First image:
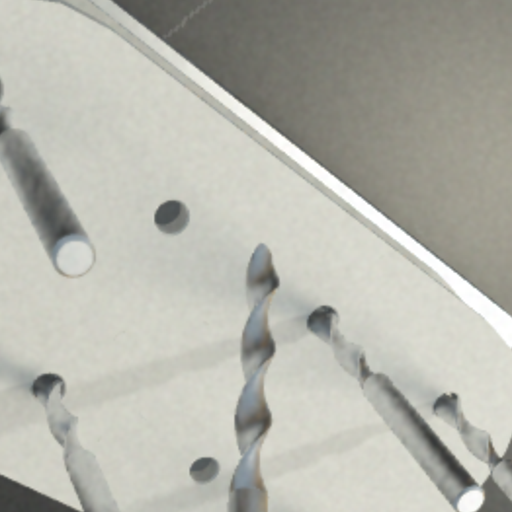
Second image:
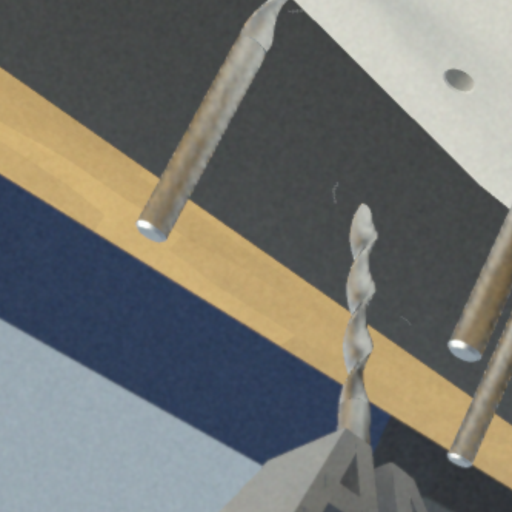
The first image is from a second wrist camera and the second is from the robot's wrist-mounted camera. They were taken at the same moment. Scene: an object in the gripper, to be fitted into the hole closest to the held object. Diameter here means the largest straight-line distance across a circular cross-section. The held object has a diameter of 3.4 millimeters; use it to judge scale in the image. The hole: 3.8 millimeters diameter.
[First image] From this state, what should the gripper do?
Tilt the object's tail end 21° to the right and 18° toward the top of the picture, pivoting on its leading end. Shift the object 0.0040 m to the left and 0.0034 m toward the bottom of the picture. Then slide it straight in.
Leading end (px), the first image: (264, 255)
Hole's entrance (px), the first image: (171, 217)
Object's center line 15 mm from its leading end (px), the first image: (256, 371)
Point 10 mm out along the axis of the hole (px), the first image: (198, 255)
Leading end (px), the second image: (365, 214)
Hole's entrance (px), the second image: (459, 81)
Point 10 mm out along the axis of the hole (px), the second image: (426, 148)
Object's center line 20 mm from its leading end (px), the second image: (358, 339)
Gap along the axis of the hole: 0.0192 m
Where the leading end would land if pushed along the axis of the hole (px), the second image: (427, 88)
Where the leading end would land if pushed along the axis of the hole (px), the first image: (205, 182)
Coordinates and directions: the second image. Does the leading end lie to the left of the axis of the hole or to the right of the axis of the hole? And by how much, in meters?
Left, 0.0032 m
